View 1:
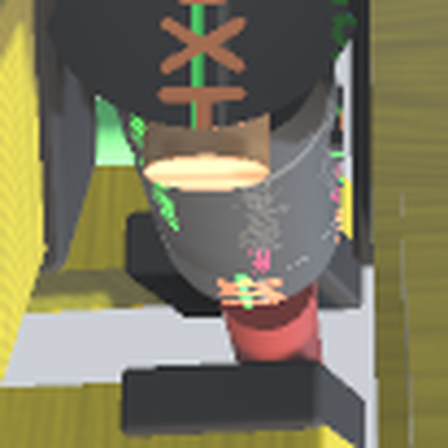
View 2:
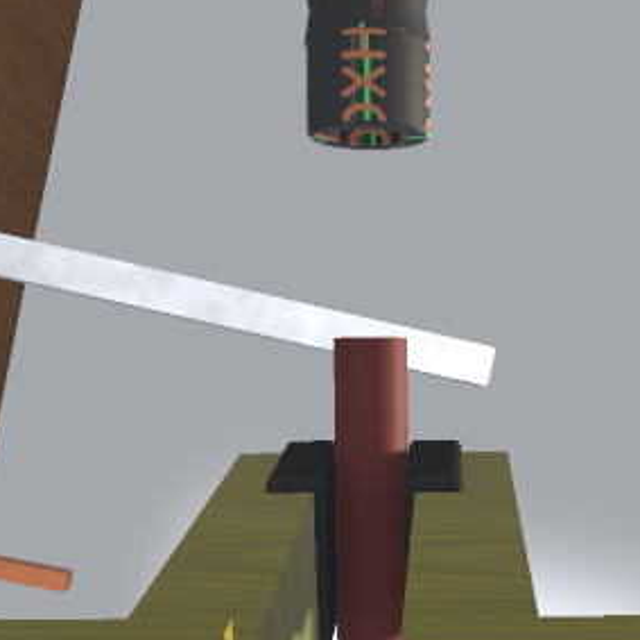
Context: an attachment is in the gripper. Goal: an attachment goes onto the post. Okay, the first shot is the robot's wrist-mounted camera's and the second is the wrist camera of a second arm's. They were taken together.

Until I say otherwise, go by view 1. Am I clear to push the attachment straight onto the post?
Yes. It's lined up and straight, so slide it straight on.
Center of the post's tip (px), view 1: [264, 282]
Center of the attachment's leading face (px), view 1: [251, 217]
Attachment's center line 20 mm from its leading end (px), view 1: [237, 145]
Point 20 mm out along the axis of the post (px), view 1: [253, 224]
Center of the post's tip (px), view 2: [370, 339]
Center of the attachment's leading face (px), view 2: [368, 137]
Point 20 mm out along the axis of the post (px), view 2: [368, 159]
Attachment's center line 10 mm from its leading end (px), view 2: [367, 46]
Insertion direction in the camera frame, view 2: [0.01, 1.00, 0.06]
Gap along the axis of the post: 22.4 mm
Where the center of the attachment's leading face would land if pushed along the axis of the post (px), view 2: [371, 339]
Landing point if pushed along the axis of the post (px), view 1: [264, 282]

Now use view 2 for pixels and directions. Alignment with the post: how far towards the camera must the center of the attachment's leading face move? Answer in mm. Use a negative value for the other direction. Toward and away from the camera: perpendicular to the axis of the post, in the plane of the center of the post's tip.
0.0

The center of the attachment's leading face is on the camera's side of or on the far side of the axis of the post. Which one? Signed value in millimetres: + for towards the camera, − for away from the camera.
0.0
